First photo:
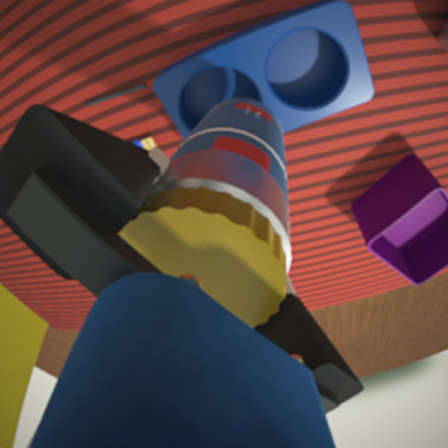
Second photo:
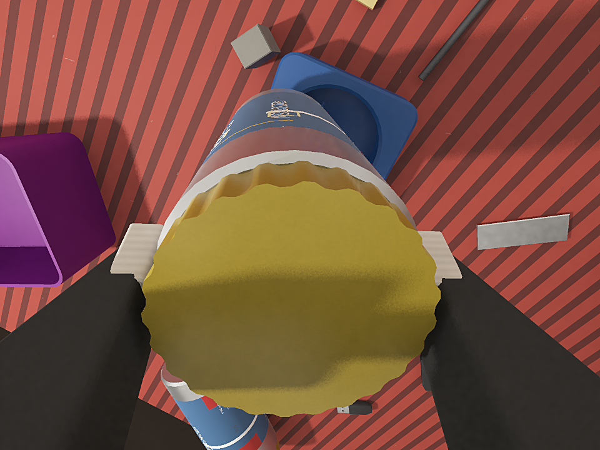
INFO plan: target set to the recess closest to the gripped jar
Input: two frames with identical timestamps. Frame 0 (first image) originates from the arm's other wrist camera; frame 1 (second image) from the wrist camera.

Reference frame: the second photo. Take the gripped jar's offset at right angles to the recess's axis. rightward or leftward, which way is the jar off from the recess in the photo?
leftward
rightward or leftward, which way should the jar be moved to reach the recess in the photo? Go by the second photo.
rightward
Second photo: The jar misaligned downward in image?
No
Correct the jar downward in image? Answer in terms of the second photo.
Yes
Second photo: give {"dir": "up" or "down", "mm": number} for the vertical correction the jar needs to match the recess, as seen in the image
{"dir": "down", "mm": 1.7}
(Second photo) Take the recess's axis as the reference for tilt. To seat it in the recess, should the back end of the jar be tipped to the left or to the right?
left
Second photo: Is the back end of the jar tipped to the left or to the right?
right
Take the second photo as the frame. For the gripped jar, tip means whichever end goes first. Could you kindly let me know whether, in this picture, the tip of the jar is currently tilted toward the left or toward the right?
The tip is tilted toward the left.
